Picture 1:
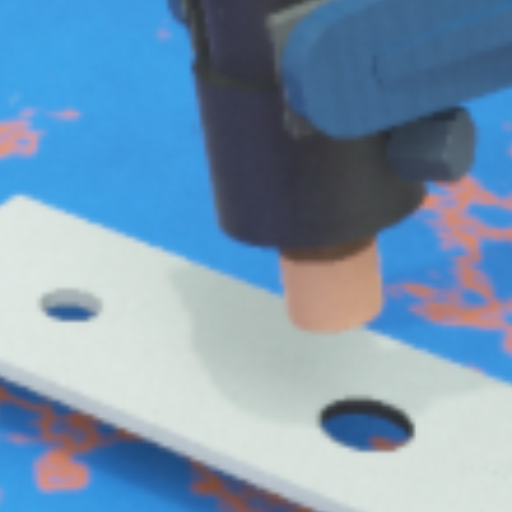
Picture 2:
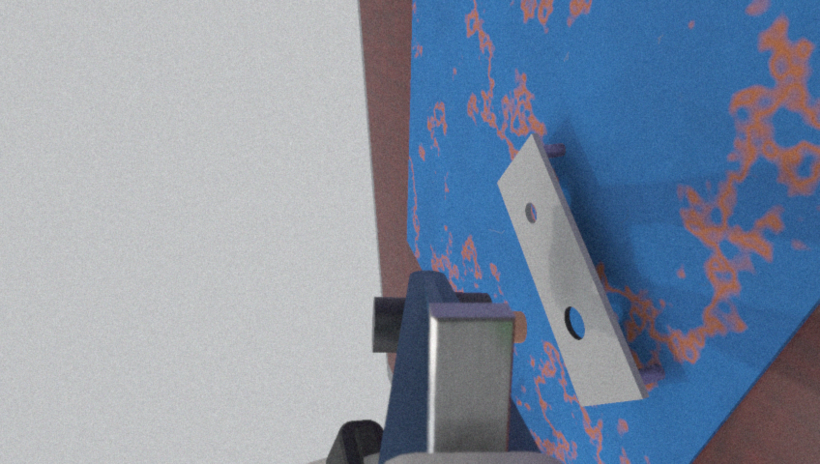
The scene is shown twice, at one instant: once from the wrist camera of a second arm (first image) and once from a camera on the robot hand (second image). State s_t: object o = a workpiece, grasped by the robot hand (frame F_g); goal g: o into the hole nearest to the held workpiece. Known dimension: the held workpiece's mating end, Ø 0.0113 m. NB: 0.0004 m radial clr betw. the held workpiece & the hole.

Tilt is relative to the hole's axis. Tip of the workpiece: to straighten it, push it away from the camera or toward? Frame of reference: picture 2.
Away

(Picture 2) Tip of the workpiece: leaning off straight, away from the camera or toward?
Toward

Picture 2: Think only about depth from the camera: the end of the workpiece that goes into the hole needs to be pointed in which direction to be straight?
Away from the camera

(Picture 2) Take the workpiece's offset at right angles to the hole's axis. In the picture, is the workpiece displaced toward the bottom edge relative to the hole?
No

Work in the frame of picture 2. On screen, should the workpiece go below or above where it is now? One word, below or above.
below

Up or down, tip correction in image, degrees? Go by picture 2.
Up 15°

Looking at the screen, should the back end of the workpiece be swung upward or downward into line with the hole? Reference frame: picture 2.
downward

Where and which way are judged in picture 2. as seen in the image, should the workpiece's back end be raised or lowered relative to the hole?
it should be lowered.

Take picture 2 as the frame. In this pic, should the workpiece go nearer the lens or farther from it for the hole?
Nearer

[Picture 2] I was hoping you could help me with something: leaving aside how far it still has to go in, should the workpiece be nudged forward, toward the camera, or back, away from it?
forward
